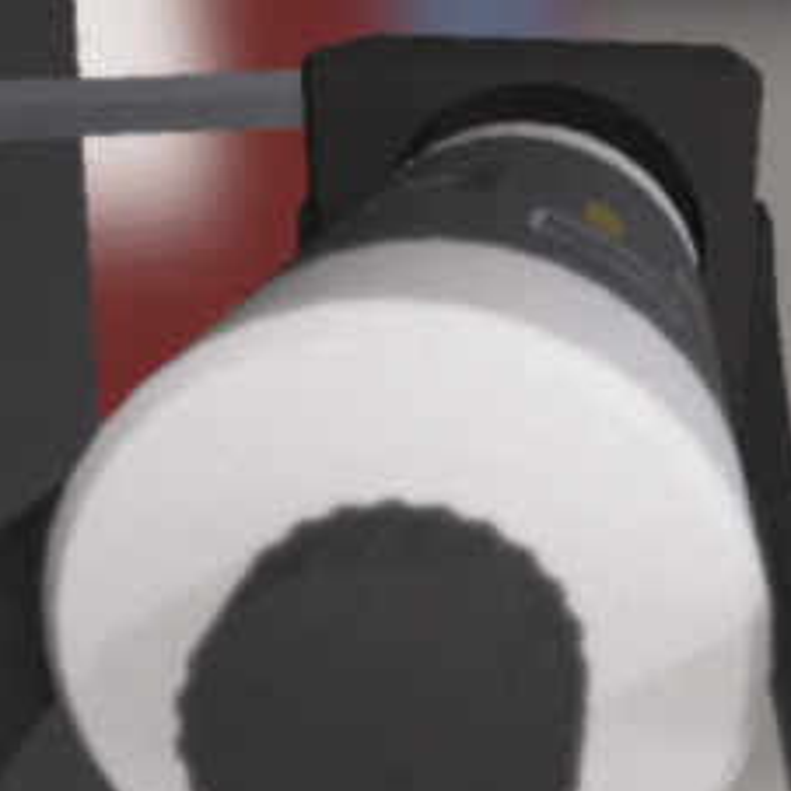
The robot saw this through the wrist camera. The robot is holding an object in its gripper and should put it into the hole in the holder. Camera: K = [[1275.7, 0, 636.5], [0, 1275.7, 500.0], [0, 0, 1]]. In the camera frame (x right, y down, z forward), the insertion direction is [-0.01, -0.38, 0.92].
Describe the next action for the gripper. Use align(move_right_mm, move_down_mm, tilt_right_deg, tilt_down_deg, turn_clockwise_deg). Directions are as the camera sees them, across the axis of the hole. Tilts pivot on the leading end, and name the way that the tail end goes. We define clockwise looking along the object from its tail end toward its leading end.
align(0.9, -3.5, 0, 0, 0)
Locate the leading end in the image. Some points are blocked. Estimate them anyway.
[526, 302]
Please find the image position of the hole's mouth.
[539, 256]
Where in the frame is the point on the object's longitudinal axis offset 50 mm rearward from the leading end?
[498, 387]
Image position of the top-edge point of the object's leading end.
[521, 134]
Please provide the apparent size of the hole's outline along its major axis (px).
337 px
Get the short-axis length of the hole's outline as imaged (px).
327 px
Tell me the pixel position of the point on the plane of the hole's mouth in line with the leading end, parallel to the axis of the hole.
[535, 275]
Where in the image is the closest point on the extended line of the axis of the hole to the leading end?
[531, 282]
